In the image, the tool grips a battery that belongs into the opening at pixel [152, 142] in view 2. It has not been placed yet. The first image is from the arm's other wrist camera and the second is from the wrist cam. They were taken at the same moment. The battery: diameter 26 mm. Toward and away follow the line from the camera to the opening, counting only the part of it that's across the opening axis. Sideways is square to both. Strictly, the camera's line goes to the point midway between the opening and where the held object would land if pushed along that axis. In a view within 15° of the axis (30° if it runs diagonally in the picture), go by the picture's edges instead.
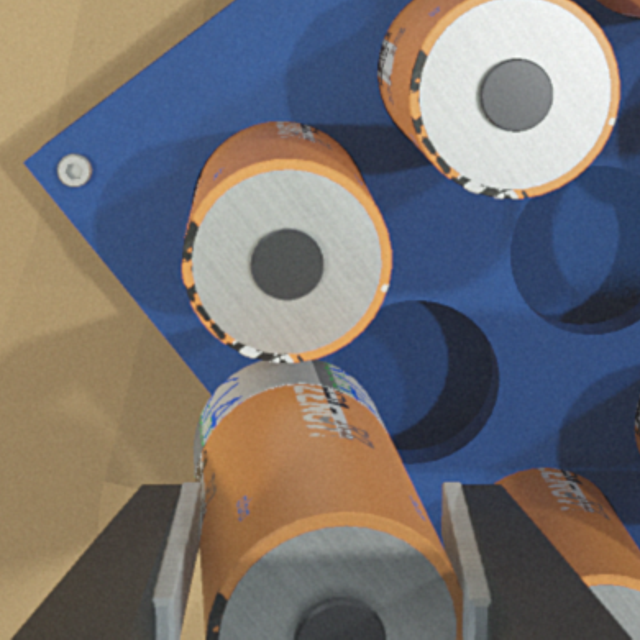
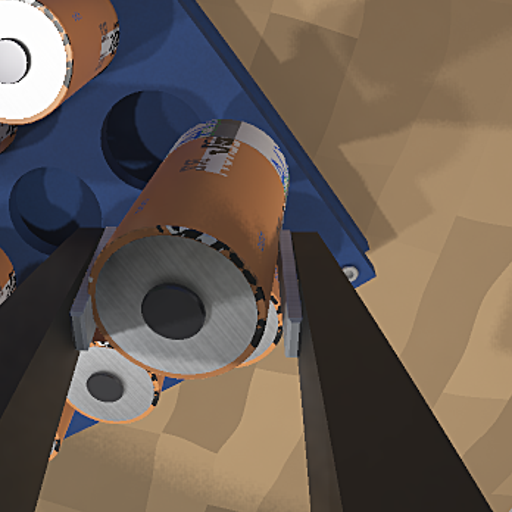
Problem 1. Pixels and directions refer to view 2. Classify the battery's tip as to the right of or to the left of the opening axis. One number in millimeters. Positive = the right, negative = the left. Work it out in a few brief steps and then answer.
Tip at (227, 177), opening at (152, 142)
Gap along the axis ≈ 23.2 mm
Pushed straight in, it lands at (234, 142)
Its miss has a component of 76.3 px to the right
Scale that way ≈ 4.07 px/mm
Offset = 76.3 / 4.07 = 18.7 mm
So: 18.7
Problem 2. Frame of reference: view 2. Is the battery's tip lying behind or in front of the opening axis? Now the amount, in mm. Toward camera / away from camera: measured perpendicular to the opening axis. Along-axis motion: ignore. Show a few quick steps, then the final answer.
View 2: tip at (227, 177), opening at (152, 142)
View 1: tip at (288, 446), opening at (414, 383)
Let g be the gap along the axis, d the offset away from view 2's camera, and s the offset to the right in view 2
s ≈ 18.7 mm
In view 2 it looks -1.6 mm out along the axis: 0.37 g + 0.92 d - 0.15 s = -1.6
In view 1 it looks 1.8 mm out along the axis: 0.35 g - 0.69 d - 0.63 s = 1.8
Solving: g = 23.1 mm, d = -8.0 mm
So: In front, 8.0 mm
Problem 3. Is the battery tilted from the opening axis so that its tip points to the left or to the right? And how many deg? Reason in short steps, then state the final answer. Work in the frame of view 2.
Tip at (227, 177)
50 mm back along its center line: (174, 309)
If it were straight, that would be at (198, 311)
The difference has a component of 22.9 px to the left
At about 7.14 px/mm, that's 22.9 / 7.14 = 3.2 mm
Its back end leans asin(3.2 / 50) = 4° that way, so its tip points to the right
So: Right, 4°
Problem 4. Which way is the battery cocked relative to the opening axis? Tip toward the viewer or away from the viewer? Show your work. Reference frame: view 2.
Tip at (227, 177)
50 mm back along its center line: (174, 309)
If it were straight, that would be at (198, 311)
The difference has a component of 8.0 px away from the viewer
At about 5.89 px/mm, that's 8.0 / 5.89 = 1.4 mm
Its back end leans asin(1.4 / 50) = 2° that way, so its tip points toward the viewer
So: Toward
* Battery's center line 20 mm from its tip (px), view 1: (304, 508)
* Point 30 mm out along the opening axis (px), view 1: (443, 457)
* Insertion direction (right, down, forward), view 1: [-0.06, -0.18, 0.98]
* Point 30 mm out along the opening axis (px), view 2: (125, 189)
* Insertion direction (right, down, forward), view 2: [0.07, -0.40, 0.92]
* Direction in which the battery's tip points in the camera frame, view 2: [0.14, -0.39, 0.91]
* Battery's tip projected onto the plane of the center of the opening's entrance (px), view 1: (284, 389)
